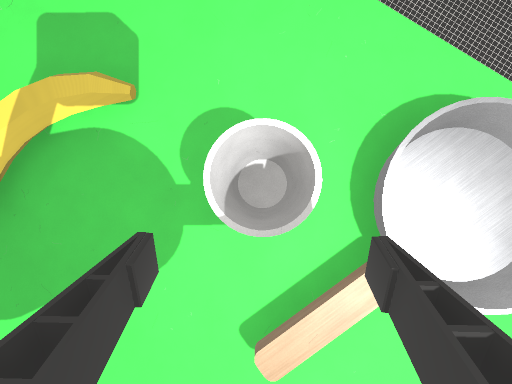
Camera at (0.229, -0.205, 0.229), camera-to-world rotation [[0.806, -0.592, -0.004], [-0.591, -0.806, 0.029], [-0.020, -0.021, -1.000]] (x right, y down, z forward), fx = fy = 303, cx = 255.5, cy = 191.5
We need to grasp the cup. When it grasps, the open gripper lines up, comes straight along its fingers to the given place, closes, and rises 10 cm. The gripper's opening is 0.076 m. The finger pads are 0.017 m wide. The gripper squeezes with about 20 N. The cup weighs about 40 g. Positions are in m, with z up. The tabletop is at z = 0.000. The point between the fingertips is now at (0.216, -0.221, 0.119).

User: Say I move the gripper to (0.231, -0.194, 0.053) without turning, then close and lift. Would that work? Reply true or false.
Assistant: true

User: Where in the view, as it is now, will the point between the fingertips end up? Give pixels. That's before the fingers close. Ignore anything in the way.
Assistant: (254, 181)
